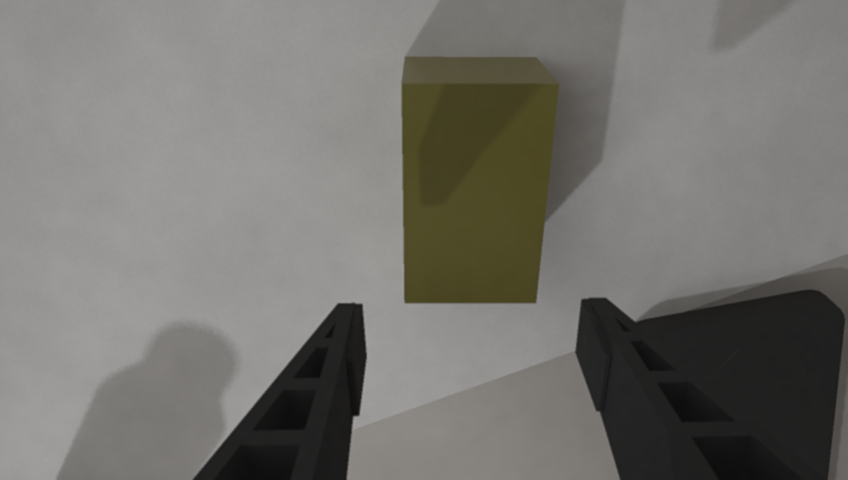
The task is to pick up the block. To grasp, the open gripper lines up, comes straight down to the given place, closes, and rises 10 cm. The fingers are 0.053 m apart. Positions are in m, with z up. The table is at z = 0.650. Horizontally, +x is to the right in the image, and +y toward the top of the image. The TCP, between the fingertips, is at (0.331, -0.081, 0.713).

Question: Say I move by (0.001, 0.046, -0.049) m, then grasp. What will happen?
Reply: It's held firmly, and lifts cleanly.
